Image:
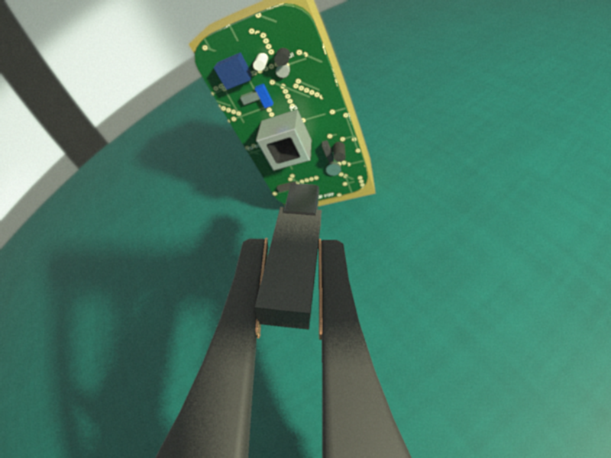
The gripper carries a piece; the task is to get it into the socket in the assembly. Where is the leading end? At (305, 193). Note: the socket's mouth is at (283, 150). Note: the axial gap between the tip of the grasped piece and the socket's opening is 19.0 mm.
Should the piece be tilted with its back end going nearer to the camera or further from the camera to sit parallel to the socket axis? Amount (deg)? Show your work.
If it were straight, the piece would be seen about 44° from end-on
It's seen about 36° from end-on
Its back end leans 44 - 36 = 8° nearer to the camera, so its leading end points further from the camera
Answer: Further, 8°
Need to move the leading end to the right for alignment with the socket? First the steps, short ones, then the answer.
Leading end at (305, 193), socket at (283, 150)
Gap along the axis ≈ 19.0 mm
Pushed straight in, it lands at (307, 159)
Its miss has a component of 24.4 px to the right
Scale that way ≈ 2.59 px/mm
Offset = 24.4 / 2.59 = 9.4 mm
Answer: No
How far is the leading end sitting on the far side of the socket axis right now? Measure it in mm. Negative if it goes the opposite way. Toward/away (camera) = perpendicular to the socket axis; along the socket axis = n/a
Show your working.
Leading end at (305, 193), socket at (283, 150)
Gap along the axis ≈ 19.0 mm
Pushed straight in, it lands at (307, 159)
Its miss has a component of 6.1 px further from the camera
Scale that way ≈ 2.04 px/mm
Offset = 6.1 / 2.04 = 3.0 mm
Answer: 3.0
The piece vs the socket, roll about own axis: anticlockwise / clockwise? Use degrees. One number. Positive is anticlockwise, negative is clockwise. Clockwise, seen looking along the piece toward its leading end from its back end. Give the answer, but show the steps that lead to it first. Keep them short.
Across its leading end, its midline runs from (294, 192) to (316, 193)
Matched to the socket, that would run from (294, 195) to (315, 190)
So it's rolled about 21° clockwise
Answer: -21
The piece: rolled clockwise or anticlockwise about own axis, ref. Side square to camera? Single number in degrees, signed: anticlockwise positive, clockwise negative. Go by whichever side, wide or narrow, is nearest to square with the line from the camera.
7
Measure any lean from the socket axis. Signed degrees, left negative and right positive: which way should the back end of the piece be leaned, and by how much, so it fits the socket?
+4°
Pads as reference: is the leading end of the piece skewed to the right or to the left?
Right
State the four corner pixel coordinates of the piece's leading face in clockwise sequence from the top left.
(294, 183), (316, 184), (315, 202), (294, 201)
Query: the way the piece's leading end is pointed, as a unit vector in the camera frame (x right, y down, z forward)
[0.10, -0.66, 0.74]
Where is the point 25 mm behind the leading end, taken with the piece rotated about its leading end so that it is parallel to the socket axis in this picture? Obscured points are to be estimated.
(301, 251)
